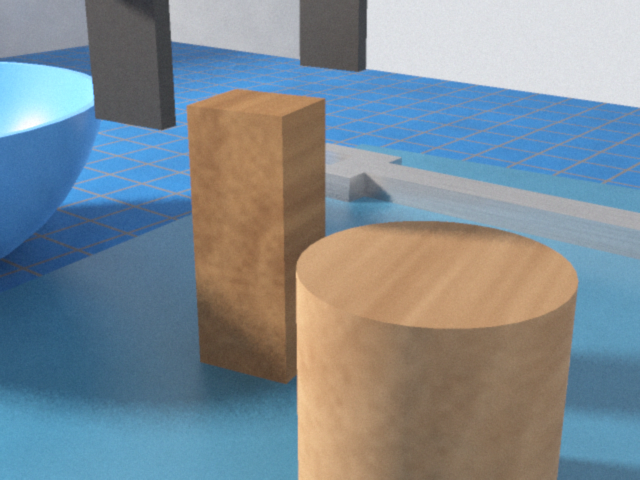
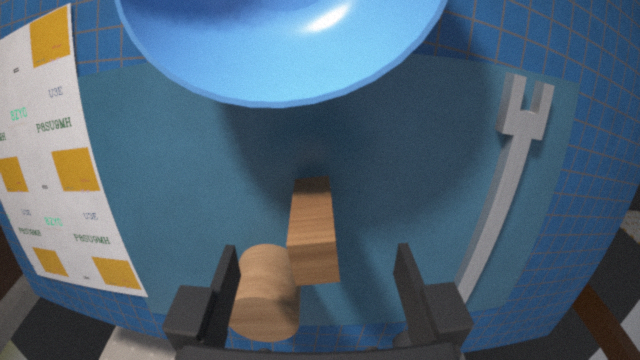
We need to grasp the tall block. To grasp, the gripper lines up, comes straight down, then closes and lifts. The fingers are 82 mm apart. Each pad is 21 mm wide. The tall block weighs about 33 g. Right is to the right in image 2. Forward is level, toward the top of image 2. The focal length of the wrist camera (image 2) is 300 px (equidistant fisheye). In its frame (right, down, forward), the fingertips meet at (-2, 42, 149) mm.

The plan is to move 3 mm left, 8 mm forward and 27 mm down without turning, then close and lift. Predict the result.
It's held firmly, and lifts cleanly.

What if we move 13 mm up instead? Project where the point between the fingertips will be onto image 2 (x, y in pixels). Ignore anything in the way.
(317, 280)

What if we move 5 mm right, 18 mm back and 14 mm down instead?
(324, 268)

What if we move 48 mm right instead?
(408, 258)

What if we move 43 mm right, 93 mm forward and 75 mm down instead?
(383, 61)
